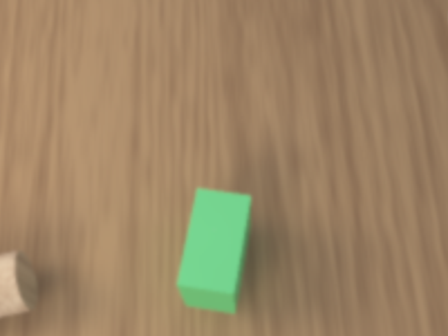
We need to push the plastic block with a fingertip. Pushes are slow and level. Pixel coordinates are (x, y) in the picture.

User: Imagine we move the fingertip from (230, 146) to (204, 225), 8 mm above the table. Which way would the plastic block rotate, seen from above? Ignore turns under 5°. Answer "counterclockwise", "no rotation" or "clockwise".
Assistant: counterclockwise

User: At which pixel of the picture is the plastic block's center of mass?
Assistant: (217, 253)

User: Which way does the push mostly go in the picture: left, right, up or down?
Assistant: down
